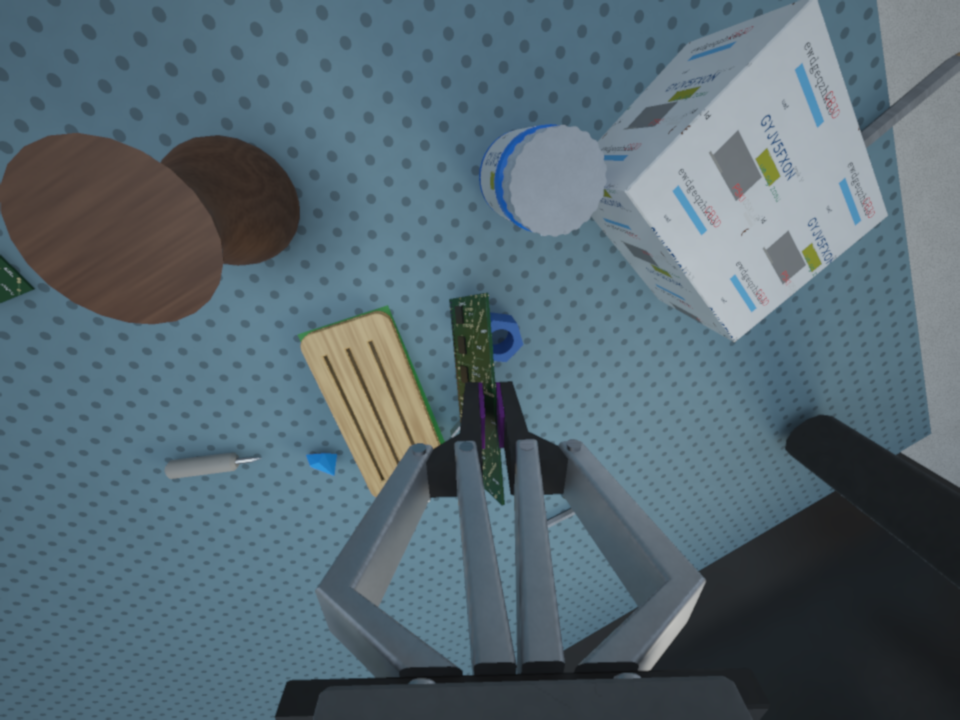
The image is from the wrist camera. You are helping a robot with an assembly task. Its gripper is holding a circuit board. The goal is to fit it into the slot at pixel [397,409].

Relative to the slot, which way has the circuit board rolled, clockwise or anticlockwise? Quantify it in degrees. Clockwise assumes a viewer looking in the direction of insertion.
15.1° clockwise
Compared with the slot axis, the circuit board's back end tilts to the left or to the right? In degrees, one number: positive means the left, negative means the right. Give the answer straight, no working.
-15.6
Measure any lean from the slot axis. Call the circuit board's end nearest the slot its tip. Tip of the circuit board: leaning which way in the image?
Left
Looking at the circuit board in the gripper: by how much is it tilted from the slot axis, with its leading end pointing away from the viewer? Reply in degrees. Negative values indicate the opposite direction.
13.2
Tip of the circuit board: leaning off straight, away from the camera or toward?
Away
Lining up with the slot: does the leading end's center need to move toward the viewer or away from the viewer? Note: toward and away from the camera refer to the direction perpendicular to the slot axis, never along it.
away
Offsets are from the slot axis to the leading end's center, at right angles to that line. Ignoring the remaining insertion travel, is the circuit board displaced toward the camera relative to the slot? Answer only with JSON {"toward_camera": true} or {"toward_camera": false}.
{"toward_camera": true}
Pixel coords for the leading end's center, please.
(458, 386)
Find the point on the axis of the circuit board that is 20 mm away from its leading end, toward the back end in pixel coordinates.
(473, 393)
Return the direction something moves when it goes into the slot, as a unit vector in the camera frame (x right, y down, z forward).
[-0.12, -0.32, 0.94]
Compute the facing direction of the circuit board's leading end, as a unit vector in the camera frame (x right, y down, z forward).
[-0.38, -0.09, 0.92]
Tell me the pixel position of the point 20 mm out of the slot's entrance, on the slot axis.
(395, 425)
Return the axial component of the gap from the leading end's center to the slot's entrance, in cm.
3.22
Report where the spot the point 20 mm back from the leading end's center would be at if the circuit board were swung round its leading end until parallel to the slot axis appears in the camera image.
(462, 403)
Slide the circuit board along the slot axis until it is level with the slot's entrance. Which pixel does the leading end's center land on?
(453, 365)
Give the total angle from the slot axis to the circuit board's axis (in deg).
20.3
